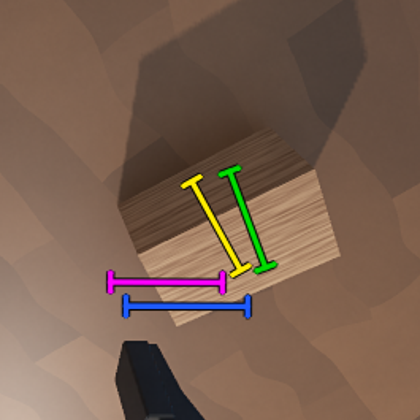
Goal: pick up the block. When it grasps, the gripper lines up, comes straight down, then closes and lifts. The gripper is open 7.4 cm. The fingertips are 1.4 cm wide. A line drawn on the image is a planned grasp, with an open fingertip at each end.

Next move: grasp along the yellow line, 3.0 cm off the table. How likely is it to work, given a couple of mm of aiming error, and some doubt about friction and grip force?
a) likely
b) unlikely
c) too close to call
a
